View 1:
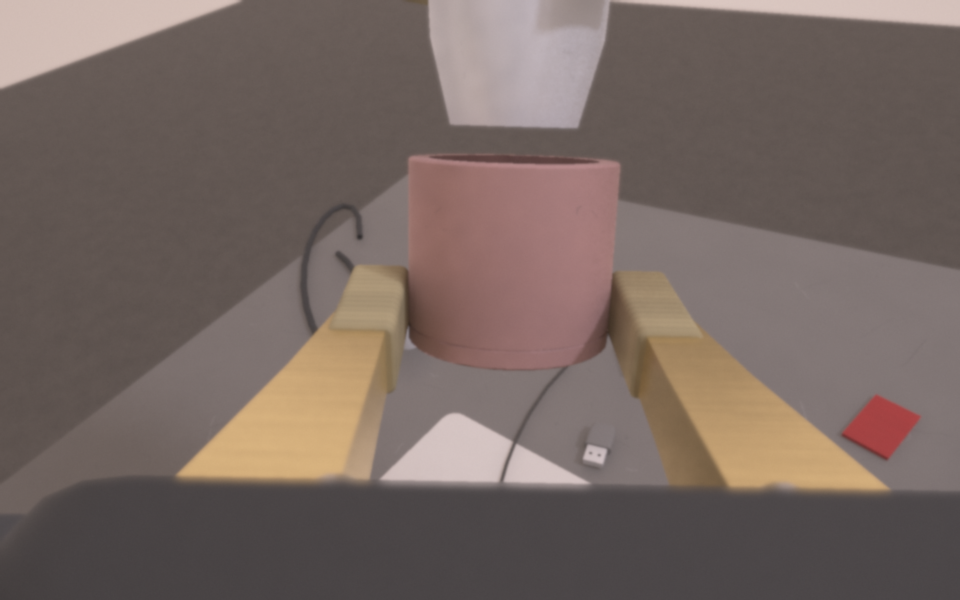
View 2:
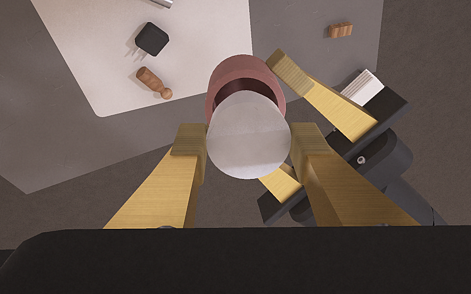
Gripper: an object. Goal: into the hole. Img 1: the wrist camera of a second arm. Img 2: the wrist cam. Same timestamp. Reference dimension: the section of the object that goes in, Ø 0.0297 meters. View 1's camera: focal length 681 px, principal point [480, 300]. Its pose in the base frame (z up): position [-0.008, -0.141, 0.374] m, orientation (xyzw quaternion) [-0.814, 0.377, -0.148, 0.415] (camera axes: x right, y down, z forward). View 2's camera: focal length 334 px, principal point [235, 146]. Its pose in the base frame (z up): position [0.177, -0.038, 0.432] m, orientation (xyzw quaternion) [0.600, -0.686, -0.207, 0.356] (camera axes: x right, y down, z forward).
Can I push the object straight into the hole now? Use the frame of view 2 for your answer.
Yes. It's lined up and straight, so slide it straight in.

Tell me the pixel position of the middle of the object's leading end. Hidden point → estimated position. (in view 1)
[513, 126]

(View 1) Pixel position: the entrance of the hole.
[513, 159]

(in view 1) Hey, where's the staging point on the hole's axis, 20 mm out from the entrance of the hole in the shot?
[518, 39]

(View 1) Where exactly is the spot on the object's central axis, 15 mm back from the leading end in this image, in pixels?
[517, 35]

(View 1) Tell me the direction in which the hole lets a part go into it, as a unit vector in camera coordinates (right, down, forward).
[-0.03, 0.97, 0.25]

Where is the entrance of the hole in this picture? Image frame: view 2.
[245, 110]

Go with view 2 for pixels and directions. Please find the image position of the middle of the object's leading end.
[245, 114]

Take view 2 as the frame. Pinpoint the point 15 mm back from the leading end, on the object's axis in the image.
[246, 128]

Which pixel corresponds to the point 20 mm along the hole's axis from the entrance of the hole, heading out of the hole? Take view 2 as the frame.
[247, 127]

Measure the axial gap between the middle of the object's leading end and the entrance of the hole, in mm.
6

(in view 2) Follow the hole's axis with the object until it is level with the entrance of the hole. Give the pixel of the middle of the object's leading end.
[244, 110]

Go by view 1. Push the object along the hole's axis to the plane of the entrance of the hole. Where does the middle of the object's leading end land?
[512, 158]

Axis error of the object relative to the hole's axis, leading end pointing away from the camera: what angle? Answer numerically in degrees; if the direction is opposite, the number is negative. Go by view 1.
0.0
